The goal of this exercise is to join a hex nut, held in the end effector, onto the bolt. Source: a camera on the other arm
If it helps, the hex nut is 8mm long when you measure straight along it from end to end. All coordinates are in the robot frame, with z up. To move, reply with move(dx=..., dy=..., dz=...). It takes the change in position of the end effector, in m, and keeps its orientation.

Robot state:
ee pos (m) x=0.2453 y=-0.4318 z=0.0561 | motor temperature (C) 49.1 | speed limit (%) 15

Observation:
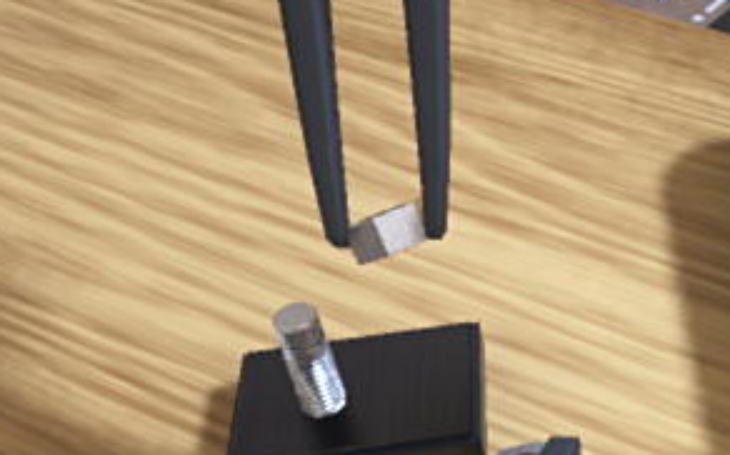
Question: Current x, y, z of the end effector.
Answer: x=0.2453 y=-0.4318 z=0.0561
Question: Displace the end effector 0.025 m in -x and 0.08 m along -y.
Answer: move(dx=-0.0250, dy=-0.0800, dz=0.0000)
